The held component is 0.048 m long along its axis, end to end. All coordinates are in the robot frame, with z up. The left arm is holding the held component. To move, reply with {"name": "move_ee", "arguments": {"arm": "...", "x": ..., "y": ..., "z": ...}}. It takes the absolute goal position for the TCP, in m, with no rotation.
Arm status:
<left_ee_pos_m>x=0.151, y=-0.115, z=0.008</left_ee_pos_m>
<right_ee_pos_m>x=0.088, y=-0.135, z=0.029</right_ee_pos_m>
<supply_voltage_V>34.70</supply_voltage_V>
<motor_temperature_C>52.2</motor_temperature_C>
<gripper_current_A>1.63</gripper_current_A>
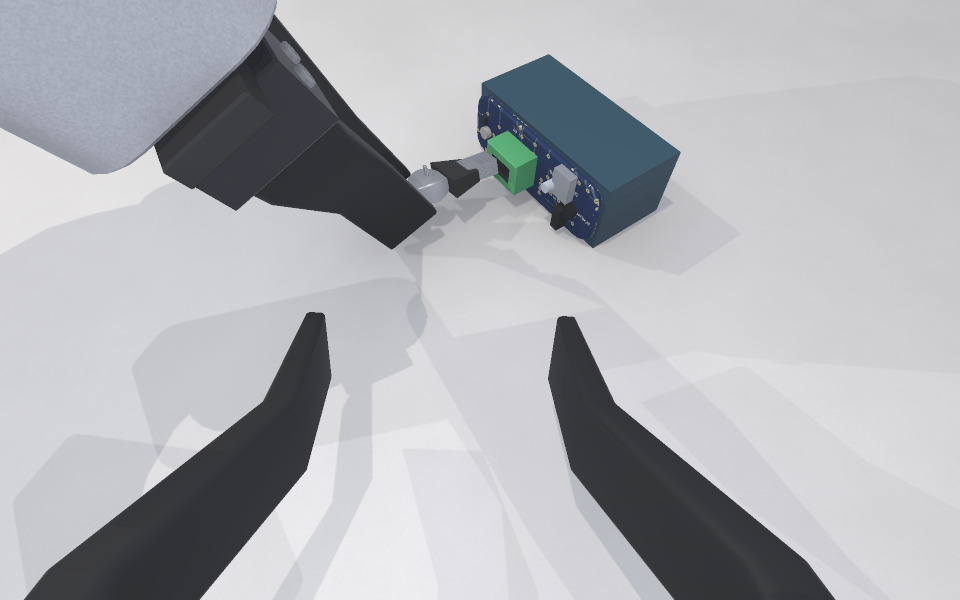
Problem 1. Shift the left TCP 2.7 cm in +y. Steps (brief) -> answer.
Now at x=0.151, y=-0.115, z=0.008
Move by x=0.000, y=0.027, z=0.000
x: 0.151 + 0.000 = 0.151
y: -0.115 + 0.027 = -0.088
z: 0.008 + 0.000 = 0.008
Answer: {"name": "move_ee", "arguments": {"arm": "left", "x": 0.151, "y": -0.088, "z": 0.008}}
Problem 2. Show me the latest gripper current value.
1.63 A
